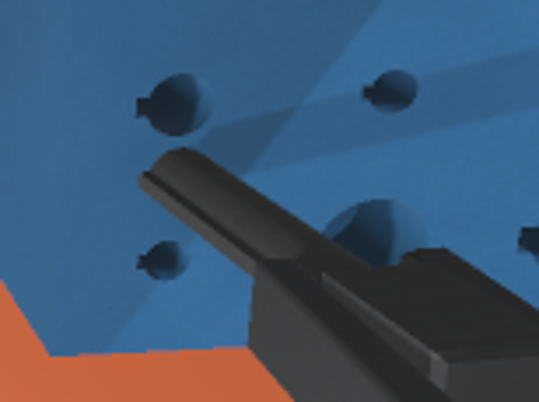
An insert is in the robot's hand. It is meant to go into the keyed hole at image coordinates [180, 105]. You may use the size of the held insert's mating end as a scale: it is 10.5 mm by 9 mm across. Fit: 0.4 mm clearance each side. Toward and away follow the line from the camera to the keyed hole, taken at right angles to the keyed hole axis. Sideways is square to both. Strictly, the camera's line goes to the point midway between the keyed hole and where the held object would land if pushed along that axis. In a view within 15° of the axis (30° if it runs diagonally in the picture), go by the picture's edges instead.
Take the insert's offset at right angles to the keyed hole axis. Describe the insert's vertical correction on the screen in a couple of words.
Move it up

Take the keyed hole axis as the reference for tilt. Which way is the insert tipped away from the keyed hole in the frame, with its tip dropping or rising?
dropping

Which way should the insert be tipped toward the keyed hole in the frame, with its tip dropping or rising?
rising
